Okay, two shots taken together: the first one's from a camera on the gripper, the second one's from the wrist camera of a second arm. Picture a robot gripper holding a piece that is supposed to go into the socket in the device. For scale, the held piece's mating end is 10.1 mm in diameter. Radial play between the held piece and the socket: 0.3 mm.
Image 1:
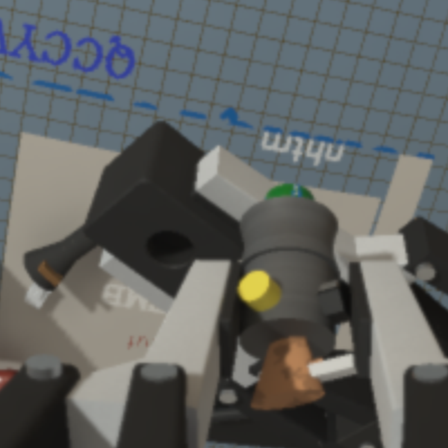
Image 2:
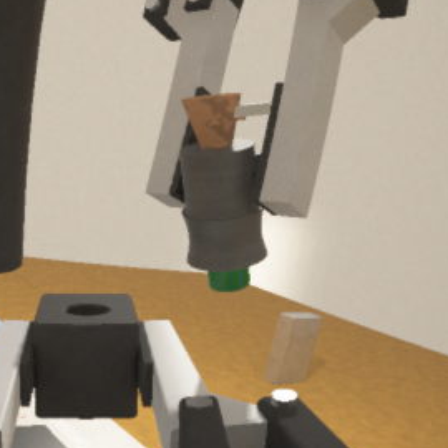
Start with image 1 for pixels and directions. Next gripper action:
Swing the piece's tail end 3° to the left and 12° toward the viewer, pivoting on its tip. Shift the piece 23.5 mm to the left and 24.3 mm away from the viewer. Then slide it straight in.
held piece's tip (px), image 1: [289, 198]
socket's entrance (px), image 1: [170, 249]
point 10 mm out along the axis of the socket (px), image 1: [163, 280]
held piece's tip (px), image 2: [229, 284]
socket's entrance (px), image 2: [87, 309]
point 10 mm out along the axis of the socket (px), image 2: [87, 269]
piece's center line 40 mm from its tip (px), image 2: [213, 117]
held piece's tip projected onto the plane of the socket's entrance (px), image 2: [228, 310]
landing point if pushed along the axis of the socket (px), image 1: [290, 179]
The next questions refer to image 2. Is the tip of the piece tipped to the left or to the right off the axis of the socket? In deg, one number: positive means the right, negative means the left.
+7
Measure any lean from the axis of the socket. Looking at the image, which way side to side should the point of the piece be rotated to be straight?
Left
